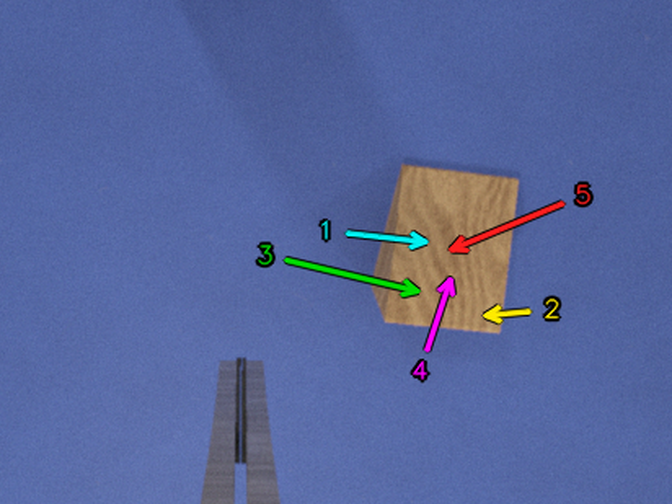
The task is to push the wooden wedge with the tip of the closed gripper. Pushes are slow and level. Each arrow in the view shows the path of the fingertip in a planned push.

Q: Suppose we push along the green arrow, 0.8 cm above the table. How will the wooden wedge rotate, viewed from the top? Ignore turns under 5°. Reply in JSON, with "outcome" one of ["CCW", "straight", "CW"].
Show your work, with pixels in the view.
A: The push goes from (286, 260) to (417, 291).
In the view, it goes mostly right.
The center of mass is at (442, 261). Projected to the push's height, it's at (439, 257).
The push's line passes below the center of mass.
Pushing right, below the center of mass, turns it counterclockwise.
Answer: {"outcome": "CCW"}
